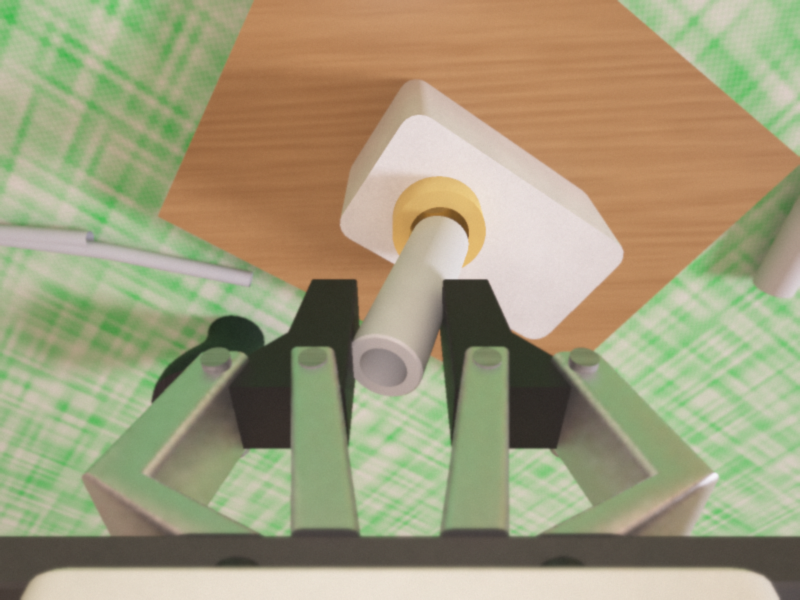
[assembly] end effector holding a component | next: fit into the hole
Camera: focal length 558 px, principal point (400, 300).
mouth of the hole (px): (439, 234)
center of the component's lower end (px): (439, 242)
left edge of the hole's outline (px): (409, 238)
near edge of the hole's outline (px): (435, 207)
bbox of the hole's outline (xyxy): [409, 207, 469, 260]
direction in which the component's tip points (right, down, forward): [0.26, -0.54, 0.80]
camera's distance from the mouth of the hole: 14.0 cm
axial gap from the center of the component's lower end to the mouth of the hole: 0.0020 m
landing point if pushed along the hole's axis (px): (439, 238)
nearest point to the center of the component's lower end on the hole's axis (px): (439, 238)

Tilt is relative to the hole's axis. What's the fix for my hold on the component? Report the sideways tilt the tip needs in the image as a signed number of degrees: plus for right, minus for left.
-15°

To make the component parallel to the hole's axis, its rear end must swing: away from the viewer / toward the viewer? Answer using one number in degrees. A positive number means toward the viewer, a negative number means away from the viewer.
-3

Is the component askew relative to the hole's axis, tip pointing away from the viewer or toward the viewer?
away

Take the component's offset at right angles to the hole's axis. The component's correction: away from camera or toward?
Toward the camera.

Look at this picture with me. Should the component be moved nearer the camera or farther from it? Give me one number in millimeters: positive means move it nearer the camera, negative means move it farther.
+1.1 mm
